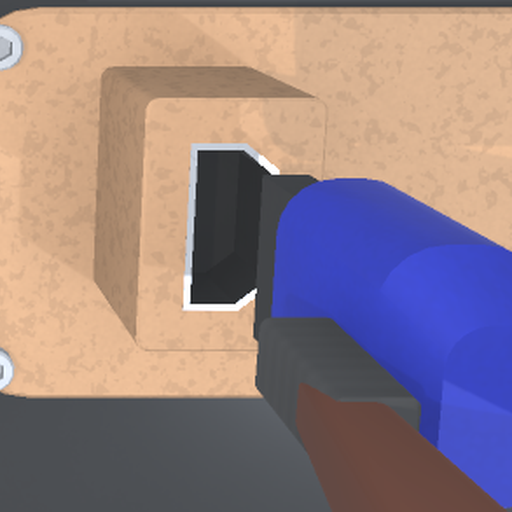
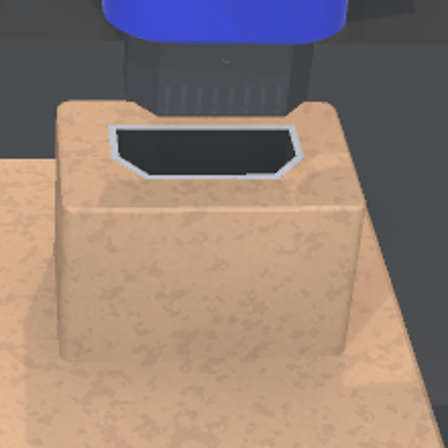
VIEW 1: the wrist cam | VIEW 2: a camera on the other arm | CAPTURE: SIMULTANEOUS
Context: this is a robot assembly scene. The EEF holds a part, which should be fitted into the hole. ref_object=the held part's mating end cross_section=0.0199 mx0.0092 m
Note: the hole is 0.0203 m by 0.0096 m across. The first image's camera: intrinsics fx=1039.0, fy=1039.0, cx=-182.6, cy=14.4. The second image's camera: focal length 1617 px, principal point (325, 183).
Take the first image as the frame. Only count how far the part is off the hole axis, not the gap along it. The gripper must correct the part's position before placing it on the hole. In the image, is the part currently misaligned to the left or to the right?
To the right

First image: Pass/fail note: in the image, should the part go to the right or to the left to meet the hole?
To the left

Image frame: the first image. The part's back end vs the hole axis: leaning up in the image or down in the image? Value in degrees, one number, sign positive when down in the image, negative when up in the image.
0

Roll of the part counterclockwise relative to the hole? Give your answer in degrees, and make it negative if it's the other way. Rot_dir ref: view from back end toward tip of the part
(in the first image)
0
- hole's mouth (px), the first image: (231, 227)
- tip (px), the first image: (295, 256)
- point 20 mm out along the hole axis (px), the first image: (304, 290)
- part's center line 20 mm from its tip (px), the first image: (387, 330)
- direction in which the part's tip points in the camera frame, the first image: [0.00, -0.14, 0.99]
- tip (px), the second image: (216, 95)
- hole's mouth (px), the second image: (207, 151)
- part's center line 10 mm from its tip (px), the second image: (223, 15)
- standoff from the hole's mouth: 9.7 mm
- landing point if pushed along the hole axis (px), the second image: (210, 169)
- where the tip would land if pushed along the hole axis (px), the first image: (260, 228)

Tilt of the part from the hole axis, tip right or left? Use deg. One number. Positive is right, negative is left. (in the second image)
0
